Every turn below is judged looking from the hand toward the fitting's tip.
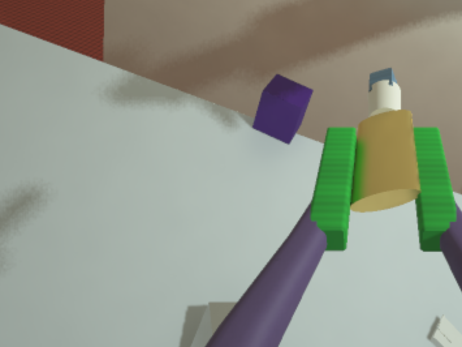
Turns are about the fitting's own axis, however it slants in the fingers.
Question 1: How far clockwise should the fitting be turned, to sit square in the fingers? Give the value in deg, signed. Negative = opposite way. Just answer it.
18

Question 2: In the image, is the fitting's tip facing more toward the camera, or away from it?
away

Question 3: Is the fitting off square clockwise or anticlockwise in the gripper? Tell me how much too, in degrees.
18° anticlockwise
